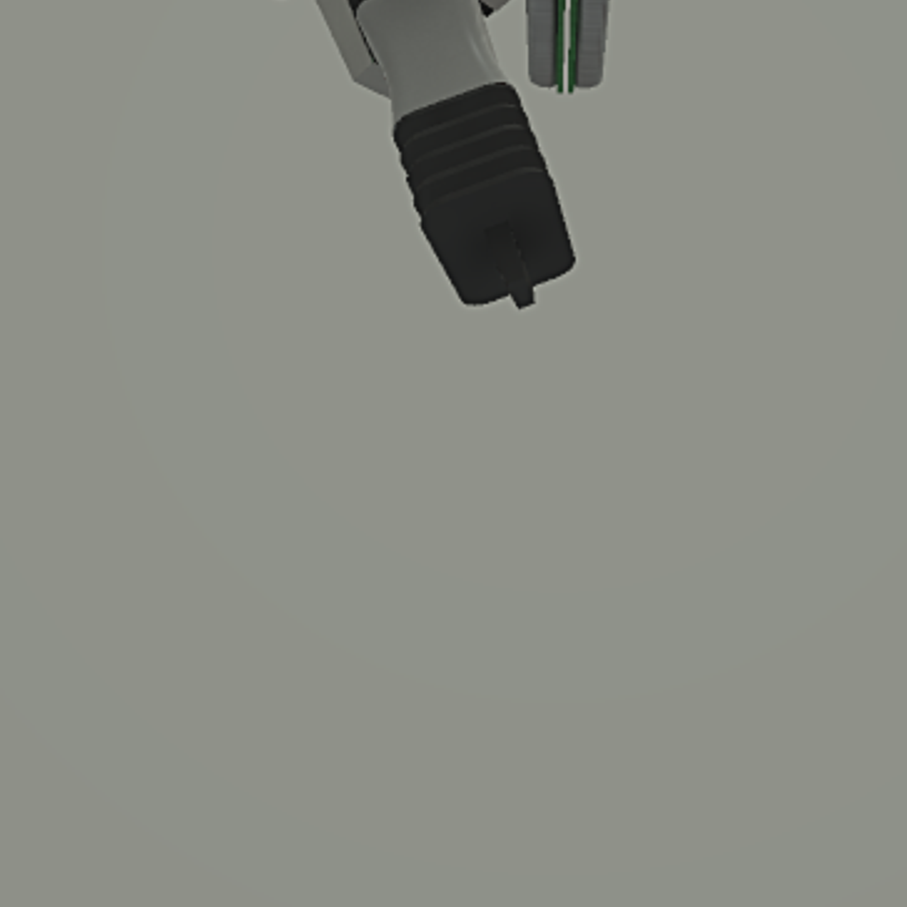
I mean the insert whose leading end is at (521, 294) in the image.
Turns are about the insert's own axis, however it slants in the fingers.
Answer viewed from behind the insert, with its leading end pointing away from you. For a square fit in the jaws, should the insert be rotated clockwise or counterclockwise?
Clockwise
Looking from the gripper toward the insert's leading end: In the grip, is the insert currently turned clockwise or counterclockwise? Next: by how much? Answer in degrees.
Counterclockwise, 26.9°
